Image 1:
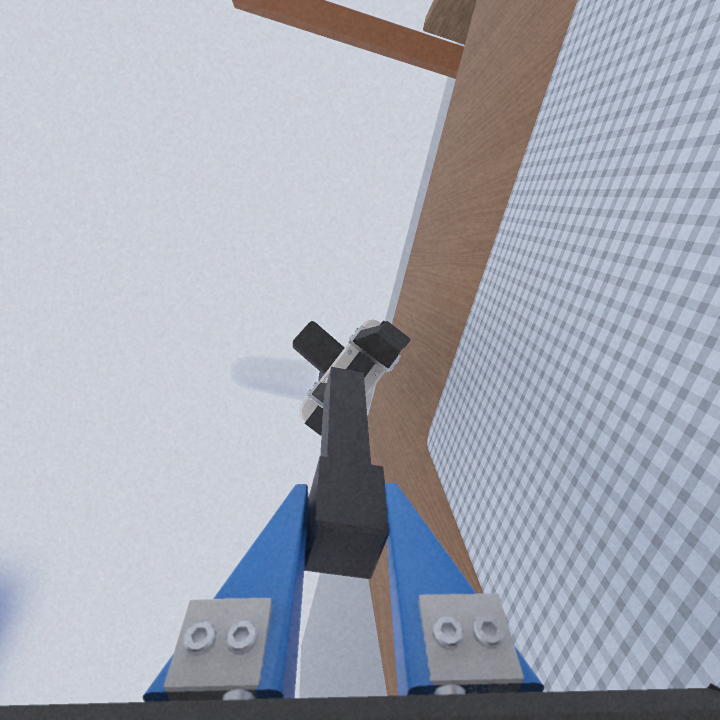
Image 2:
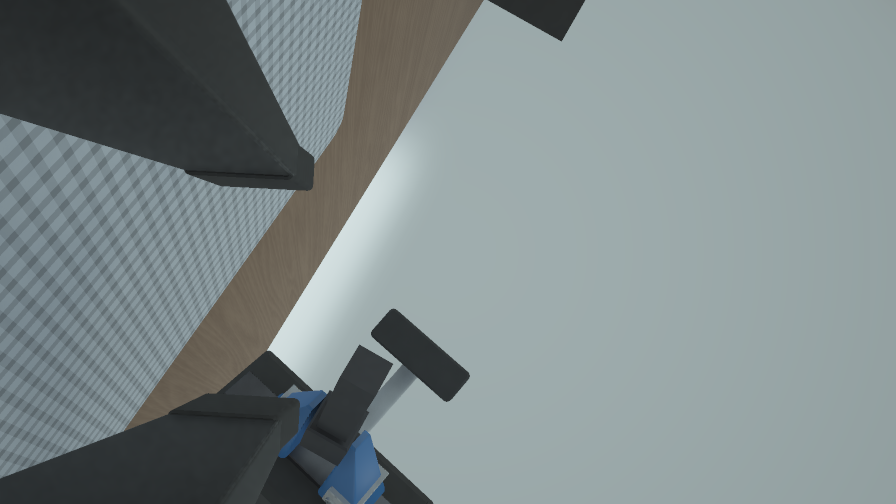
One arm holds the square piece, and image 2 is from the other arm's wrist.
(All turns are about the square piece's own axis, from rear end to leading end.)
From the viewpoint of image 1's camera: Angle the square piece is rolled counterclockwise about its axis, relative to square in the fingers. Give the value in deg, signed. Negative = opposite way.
-13.8
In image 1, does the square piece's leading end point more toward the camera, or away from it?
away
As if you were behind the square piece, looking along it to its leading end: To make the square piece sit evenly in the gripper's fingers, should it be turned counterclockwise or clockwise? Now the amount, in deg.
13.8° counterclockwise
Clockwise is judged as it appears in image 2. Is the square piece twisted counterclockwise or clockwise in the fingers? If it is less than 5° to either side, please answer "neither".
counterclockwise
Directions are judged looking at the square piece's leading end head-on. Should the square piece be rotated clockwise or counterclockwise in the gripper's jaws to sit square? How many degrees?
13.8° clockwise
